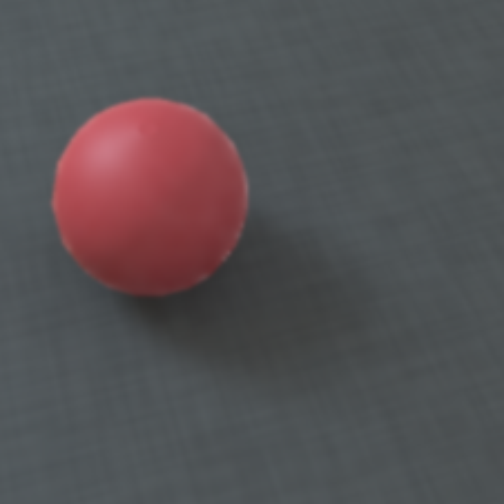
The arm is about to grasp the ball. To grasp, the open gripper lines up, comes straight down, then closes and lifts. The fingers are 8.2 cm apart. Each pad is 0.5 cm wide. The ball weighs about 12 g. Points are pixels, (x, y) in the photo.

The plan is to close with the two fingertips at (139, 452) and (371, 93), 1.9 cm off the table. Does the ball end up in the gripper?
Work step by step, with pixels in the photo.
Way in: clear.
Between the pads: nothing. They close 0.5 cm to the side of it.
Answer: No.
